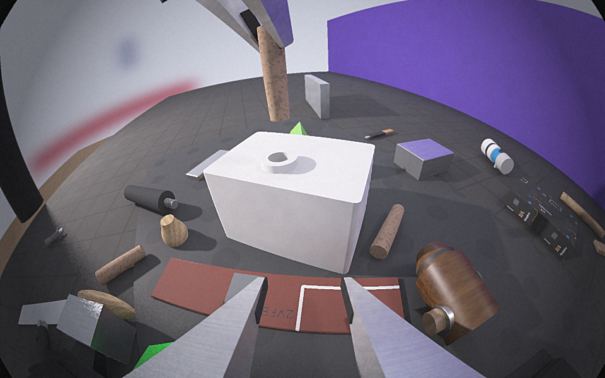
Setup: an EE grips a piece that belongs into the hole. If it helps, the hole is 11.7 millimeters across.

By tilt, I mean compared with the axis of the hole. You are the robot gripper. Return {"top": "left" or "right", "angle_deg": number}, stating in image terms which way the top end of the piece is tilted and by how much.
{"top": "left", "angle_deg": 2}
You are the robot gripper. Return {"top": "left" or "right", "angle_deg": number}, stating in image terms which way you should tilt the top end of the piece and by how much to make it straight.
{"top": "right", "angle_deg": 2}
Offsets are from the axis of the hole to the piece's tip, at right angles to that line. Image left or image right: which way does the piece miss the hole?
Image right
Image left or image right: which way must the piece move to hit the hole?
Image left
